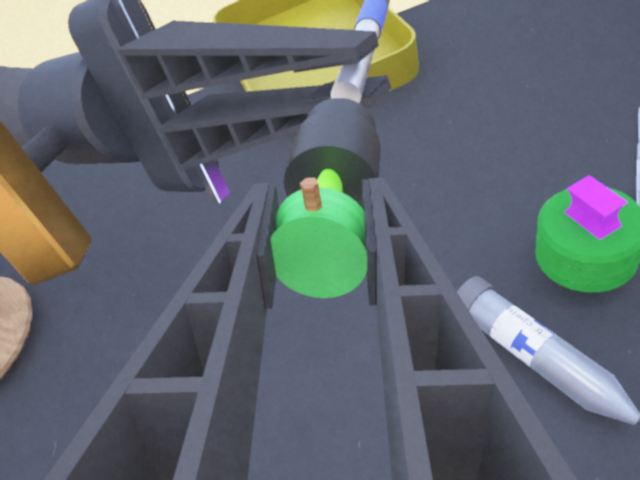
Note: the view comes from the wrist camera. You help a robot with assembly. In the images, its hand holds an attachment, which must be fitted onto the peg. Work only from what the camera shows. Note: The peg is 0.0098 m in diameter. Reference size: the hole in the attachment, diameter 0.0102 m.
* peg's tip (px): (345, 95)
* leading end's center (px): (340, 129)
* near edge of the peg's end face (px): (350, 82)
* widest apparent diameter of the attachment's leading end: 71 px
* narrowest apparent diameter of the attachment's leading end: 62 px
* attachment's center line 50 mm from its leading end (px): (320, 242)
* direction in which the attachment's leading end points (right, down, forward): [0.12, -0.66, 0.75]
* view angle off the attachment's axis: 30°
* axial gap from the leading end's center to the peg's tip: 22 mm
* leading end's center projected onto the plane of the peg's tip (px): (351, 95)
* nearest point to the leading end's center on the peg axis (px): (334, 130)
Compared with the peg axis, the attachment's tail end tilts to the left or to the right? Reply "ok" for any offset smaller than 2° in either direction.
right
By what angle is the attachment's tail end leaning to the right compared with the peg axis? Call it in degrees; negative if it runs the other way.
4
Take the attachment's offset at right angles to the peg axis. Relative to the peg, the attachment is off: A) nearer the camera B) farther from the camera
A
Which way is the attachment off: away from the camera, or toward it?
toward
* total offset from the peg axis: 2 mm
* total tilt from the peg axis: 4°
